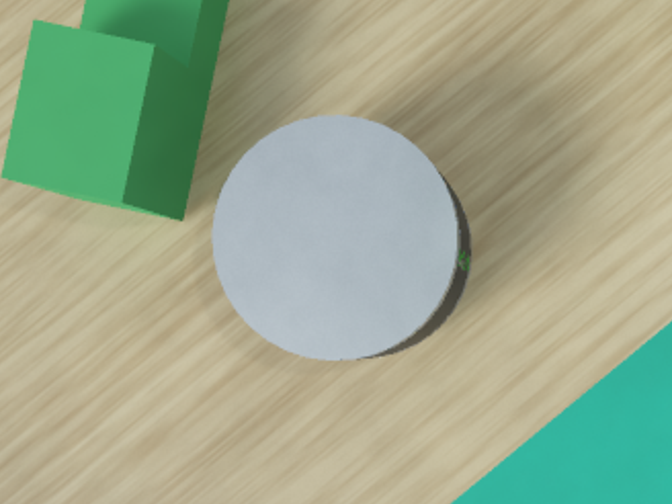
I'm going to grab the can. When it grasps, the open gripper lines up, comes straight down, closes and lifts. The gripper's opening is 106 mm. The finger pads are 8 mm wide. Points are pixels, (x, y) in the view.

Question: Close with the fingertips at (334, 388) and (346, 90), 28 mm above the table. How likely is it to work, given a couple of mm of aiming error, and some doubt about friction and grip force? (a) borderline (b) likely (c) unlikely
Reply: b
